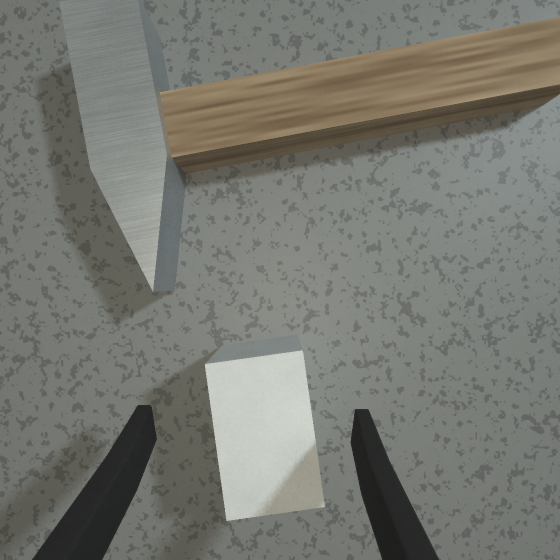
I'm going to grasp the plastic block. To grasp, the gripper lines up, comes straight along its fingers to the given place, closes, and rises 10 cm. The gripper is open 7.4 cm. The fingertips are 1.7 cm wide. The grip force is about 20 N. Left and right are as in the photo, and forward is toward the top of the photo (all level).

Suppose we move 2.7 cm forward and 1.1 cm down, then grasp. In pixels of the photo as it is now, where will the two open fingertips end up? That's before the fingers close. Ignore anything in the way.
(163, 345) and (347, 348)

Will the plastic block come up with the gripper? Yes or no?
Yes

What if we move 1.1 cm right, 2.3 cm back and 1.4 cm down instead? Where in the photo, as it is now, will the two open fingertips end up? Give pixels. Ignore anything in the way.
(192, 468) and (373, 471)

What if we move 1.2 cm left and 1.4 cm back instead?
(122, 461) and (321, 465)
